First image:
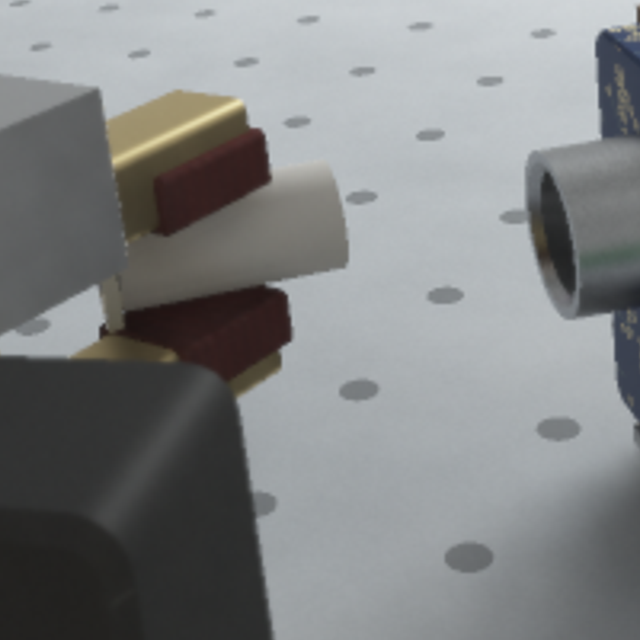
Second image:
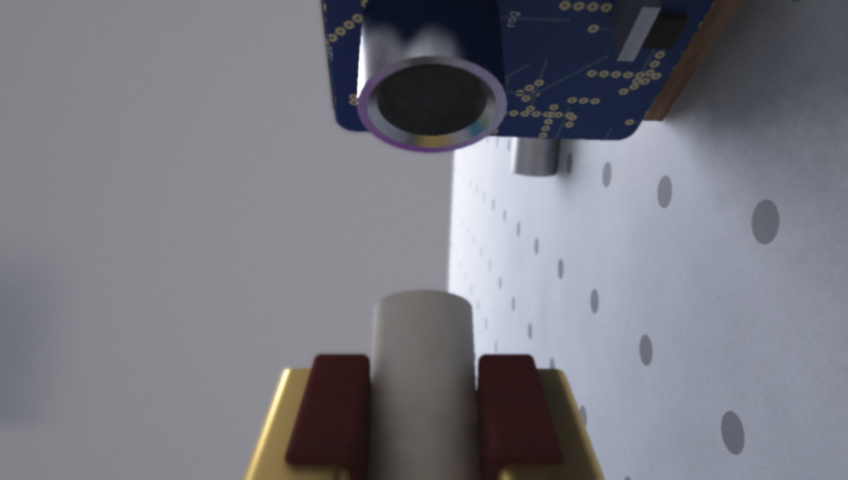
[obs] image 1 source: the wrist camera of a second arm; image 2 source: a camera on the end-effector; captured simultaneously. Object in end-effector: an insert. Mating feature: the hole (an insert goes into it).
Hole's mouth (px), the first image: (550, 235)
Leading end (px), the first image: (333, 213)
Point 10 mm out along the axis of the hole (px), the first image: (471, 249)
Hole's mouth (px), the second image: (431, 109)
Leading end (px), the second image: (423, 310)
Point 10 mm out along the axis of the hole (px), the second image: (432, 169)
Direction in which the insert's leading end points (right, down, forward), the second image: [-0.01, -0.87, 0.49]
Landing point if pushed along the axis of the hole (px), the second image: (423, 173)
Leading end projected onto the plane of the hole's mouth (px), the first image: (511, 182)
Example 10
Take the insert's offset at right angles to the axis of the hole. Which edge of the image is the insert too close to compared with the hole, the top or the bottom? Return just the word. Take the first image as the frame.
top
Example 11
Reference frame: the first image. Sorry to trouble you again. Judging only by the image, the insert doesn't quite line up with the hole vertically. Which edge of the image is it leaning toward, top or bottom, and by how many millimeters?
Top, 7.4 mm
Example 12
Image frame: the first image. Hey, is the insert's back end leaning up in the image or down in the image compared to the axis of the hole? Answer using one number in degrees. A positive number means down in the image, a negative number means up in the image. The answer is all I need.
+1
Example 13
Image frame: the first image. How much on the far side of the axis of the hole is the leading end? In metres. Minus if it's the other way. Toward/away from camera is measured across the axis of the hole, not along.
+0.0146
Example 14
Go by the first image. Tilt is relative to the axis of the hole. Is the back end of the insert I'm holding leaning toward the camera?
Yes.
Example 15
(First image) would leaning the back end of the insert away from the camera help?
yes
